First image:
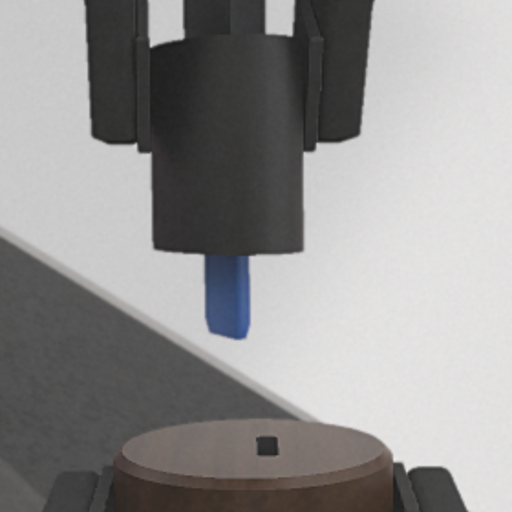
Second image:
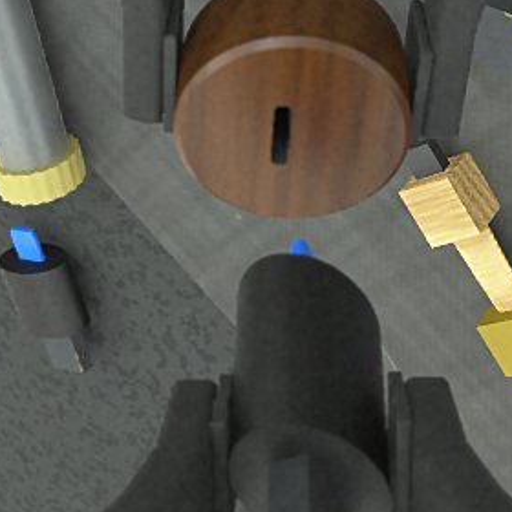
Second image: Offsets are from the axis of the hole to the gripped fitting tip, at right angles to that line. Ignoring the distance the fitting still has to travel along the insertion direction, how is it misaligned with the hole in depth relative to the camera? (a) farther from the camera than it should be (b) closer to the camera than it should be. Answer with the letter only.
a
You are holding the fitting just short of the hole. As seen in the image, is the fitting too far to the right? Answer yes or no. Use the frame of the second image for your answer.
Yes
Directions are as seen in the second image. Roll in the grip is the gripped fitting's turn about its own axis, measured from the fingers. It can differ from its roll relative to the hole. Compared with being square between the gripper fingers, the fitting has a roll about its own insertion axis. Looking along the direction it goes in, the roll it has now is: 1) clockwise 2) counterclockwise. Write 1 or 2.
2
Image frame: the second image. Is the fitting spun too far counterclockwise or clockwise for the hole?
Counterclockwise
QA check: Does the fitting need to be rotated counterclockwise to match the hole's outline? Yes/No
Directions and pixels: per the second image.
No
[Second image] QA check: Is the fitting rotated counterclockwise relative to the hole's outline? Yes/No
Yes
